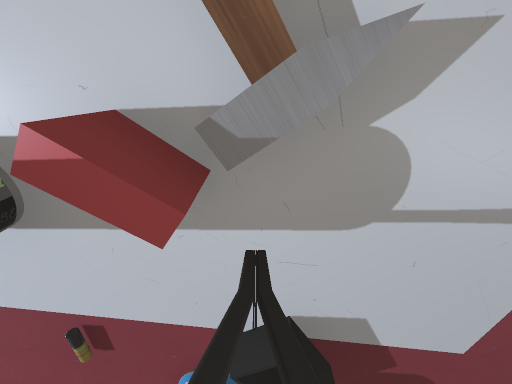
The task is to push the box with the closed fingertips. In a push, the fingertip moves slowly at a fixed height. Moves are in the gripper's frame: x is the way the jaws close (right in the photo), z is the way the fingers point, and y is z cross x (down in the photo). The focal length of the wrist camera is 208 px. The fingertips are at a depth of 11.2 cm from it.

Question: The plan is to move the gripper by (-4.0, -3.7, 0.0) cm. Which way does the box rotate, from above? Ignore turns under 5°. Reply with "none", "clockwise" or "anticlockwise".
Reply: anticlockwise

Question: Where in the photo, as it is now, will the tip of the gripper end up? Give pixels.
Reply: (170, 194)

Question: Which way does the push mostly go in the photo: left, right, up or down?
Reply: left

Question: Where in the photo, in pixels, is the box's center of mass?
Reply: (136, 171)
